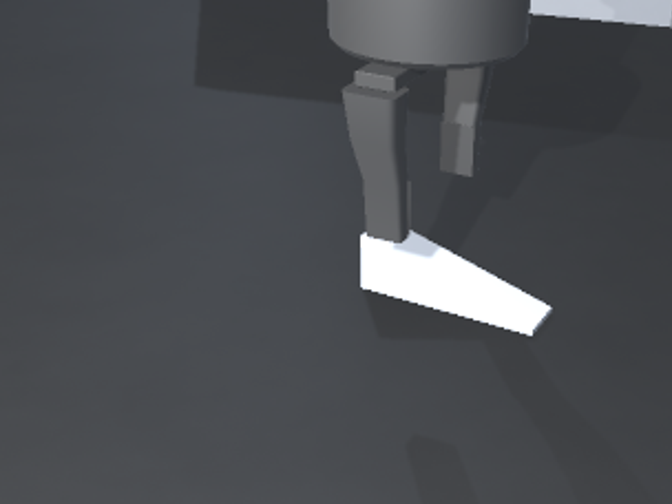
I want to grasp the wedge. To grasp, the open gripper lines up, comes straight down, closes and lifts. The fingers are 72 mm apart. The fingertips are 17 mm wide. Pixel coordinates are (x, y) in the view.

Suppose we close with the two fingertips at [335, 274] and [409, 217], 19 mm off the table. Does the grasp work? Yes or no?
Yes
